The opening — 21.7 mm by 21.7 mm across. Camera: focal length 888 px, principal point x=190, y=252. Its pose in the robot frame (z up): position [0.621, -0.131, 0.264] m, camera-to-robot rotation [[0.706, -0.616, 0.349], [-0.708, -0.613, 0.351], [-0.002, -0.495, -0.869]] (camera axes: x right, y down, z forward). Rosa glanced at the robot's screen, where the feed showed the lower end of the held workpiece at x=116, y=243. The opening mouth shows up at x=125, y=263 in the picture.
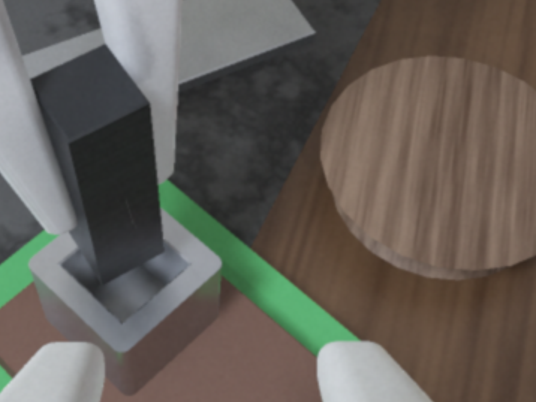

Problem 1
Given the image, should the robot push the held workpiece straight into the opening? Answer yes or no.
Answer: No. Turn the held workpiece 14° counterclockwise, as seen from its top. Then slide it straight in.

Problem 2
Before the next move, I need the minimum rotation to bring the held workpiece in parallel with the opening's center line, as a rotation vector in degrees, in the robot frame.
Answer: [0, 2, 0]

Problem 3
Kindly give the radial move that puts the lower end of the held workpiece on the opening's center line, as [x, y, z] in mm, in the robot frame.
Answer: [0.0, -2.2, 0.0]

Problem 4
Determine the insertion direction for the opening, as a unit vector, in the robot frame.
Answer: [0.00, 0.00, -1.00]

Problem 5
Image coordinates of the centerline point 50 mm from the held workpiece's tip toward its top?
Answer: x=90, y=109

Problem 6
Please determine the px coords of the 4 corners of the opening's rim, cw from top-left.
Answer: x=60, y=263, x=127, y=208, x=189, y=263, x=122, y=321

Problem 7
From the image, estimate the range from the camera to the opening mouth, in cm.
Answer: 21.1 cm

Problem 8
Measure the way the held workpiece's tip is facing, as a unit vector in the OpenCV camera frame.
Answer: [0.02, 0.48, 0.88]

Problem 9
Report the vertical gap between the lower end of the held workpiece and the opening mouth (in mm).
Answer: 6.8 mm

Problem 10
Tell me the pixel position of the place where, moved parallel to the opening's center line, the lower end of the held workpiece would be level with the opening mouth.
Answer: x=118, y=257
